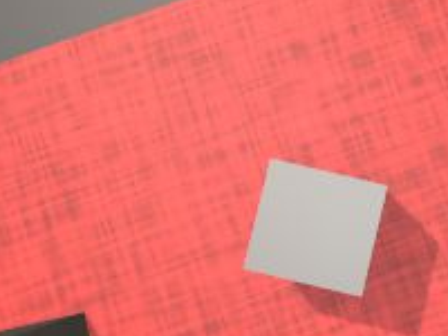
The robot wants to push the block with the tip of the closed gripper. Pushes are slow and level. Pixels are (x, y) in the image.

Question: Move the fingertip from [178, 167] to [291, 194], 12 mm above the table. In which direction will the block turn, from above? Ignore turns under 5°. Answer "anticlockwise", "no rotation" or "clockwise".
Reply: clockwise
